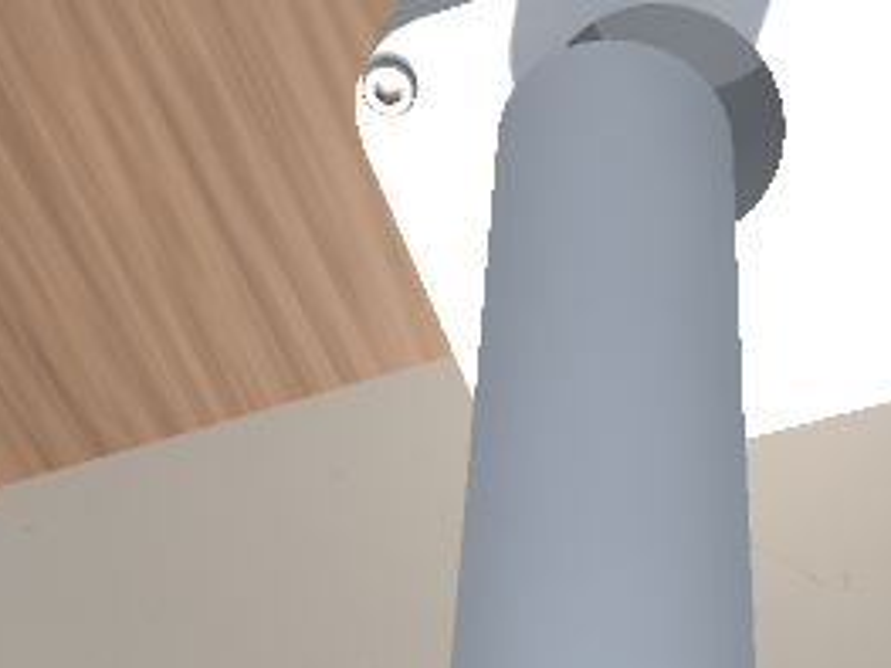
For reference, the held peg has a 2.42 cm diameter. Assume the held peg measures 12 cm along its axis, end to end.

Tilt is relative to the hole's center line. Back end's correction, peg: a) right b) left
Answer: b
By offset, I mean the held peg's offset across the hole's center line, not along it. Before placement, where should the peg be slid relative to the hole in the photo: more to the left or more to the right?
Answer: It should be slid more to the right.
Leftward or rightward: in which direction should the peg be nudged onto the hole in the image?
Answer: Rightward
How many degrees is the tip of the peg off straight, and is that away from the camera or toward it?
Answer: 9°, toward the camera
